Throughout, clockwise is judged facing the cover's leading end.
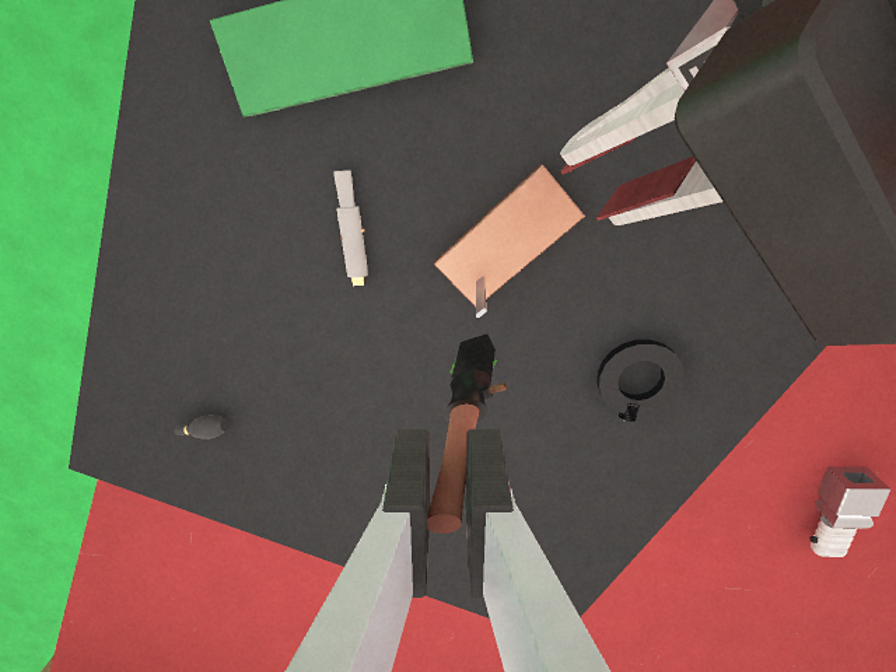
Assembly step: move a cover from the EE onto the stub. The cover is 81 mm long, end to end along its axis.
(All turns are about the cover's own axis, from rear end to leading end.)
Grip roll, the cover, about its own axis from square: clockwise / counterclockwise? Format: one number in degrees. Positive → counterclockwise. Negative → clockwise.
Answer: -25.4
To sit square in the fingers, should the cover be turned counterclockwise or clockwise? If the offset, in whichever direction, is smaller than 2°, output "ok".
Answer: counterclockwise
